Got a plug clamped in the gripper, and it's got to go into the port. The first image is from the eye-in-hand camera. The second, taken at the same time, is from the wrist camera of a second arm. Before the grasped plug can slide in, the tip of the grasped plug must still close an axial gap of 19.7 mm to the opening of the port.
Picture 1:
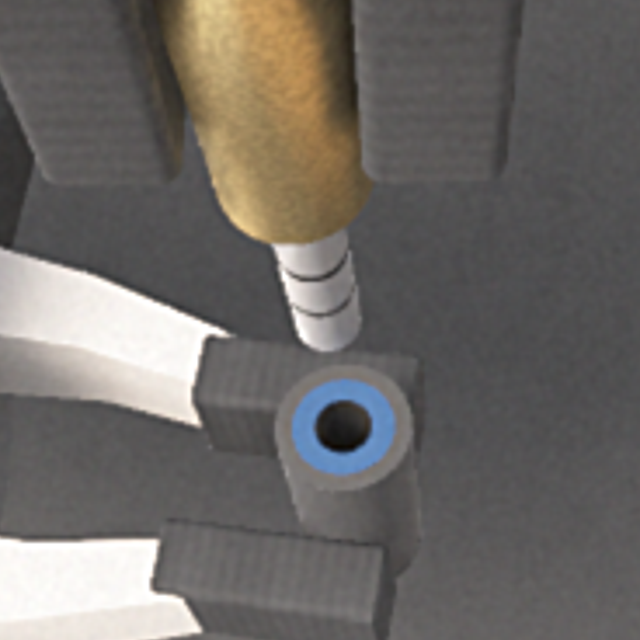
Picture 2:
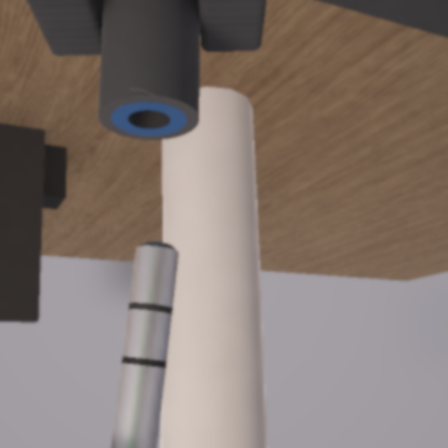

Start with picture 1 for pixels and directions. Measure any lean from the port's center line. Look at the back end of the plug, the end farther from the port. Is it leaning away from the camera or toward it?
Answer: Toward it
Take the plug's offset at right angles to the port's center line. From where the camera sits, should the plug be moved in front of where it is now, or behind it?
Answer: in front
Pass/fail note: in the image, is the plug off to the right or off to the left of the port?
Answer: Off to the right
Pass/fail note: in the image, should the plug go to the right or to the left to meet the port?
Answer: To the left
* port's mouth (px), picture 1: [343, 426]
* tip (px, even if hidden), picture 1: [329, 324]
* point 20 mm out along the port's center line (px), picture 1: [326, 339]
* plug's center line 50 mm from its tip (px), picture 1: [259, 12]
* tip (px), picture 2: [158, 244]
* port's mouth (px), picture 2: [149, 119]
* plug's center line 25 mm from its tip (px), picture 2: [137, 420]
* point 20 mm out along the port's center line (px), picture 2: [146, 246]
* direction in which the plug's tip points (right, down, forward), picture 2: [0.11, -0.98, 0.19]
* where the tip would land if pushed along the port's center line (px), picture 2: [161, 119]
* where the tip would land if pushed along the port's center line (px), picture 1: [346, 412]
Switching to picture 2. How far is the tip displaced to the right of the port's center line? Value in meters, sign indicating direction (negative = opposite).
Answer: +0.002
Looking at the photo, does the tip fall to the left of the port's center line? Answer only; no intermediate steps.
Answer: no
